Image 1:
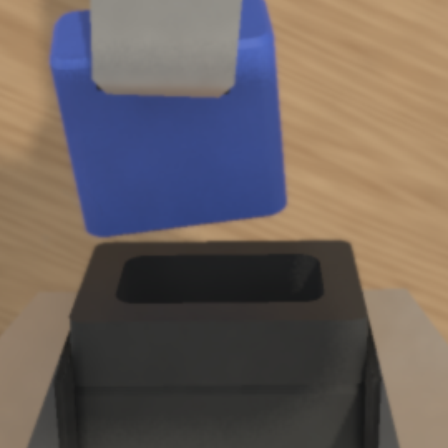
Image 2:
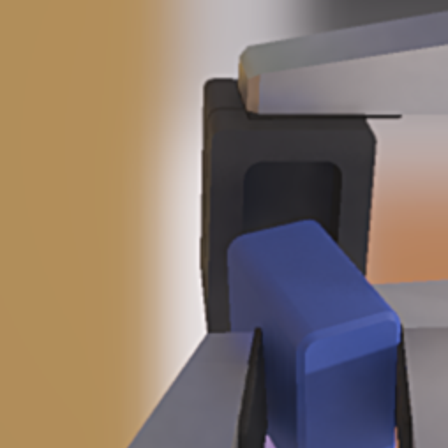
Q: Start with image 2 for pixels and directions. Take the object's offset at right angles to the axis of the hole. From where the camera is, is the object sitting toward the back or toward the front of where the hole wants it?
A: back

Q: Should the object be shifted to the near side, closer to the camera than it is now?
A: Yes

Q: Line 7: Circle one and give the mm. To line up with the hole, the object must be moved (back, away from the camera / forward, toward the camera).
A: Forward, toward the camera, 4 mm

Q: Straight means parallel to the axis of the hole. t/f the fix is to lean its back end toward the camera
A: true

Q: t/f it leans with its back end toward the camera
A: false

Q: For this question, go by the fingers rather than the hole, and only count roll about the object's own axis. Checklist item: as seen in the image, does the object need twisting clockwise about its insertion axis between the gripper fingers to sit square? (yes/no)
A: No

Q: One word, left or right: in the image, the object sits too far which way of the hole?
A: left

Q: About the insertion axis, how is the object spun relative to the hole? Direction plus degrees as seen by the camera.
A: CCW 5.0°

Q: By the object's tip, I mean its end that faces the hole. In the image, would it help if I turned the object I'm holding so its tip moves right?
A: Yes
